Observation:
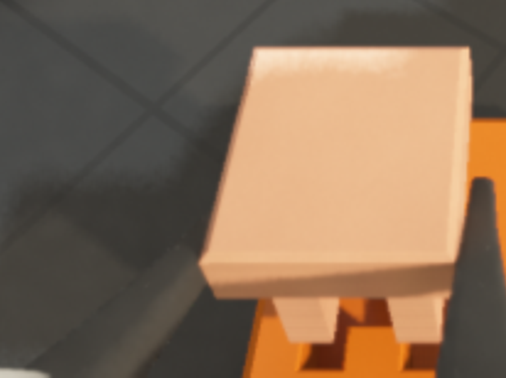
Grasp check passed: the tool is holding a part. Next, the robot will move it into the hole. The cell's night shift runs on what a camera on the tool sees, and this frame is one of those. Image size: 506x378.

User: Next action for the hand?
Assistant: It's lined up and straight, so guide it straight in.
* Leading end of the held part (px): (375, 268)
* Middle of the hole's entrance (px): (380, 293)
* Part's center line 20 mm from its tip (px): (359, 204)
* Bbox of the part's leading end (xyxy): [298, 205, 445, 338]
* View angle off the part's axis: 26°
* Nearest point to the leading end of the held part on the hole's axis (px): (374, 269)
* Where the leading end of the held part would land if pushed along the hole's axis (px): (380, 292)
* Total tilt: 0°
